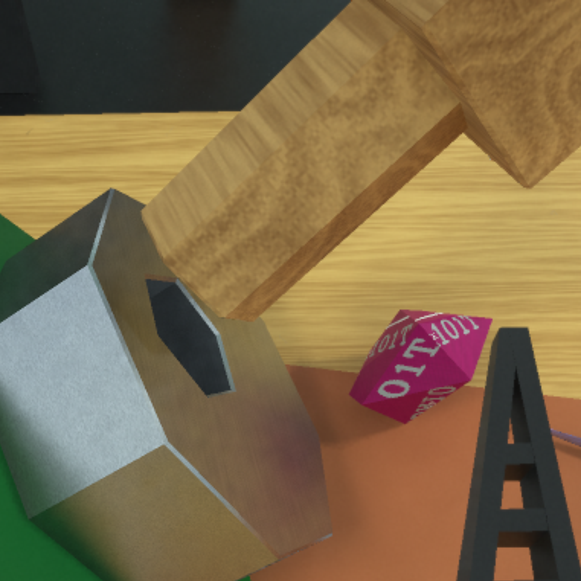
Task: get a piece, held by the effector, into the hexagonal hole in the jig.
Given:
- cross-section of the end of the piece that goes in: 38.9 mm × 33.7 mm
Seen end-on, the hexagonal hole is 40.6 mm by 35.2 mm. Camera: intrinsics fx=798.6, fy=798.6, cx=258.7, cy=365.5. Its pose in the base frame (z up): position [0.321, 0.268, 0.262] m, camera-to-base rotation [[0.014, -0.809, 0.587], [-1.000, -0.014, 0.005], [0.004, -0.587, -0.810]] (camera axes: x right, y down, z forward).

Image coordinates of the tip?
(195, 271)
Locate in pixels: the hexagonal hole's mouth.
(191, 334)
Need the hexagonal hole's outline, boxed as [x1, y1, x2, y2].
[148, 277, 231, 393]
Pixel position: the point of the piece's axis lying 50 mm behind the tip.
(348, 126)
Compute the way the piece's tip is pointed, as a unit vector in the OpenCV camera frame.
[-0.73, 0.64, 0.25]
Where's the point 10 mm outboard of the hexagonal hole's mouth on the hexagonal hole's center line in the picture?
(221, 316)
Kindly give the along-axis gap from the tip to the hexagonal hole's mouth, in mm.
15.7 mm
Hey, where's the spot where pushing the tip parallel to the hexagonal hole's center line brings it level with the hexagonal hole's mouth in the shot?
(145, 302)
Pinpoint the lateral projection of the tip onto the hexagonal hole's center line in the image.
(238, 306)
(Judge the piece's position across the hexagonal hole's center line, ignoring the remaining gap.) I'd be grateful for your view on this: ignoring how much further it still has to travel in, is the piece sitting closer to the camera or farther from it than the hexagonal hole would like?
closer
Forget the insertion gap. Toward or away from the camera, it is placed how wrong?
Too much toward the camera
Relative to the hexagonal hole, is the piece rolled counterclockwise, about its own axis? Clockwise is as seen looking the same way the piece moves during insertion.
No
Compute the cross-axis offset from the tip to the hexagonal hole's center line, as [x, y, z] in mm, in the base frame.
[4.3, -10.4, -18.2]
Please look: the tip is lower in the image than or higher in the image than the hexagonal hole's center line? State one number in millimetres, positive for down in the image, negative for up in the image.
-13.5
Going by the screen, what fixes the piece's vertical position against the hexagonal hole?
Bring it lower
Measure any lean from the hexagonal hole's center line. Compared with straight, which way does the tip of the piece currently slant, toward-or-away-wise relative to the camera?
Toward the camera
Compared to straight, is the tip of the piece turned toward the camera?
Yes
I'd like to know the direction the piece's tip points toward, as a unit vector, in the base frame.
[-0.38, 0.72, -0.58]
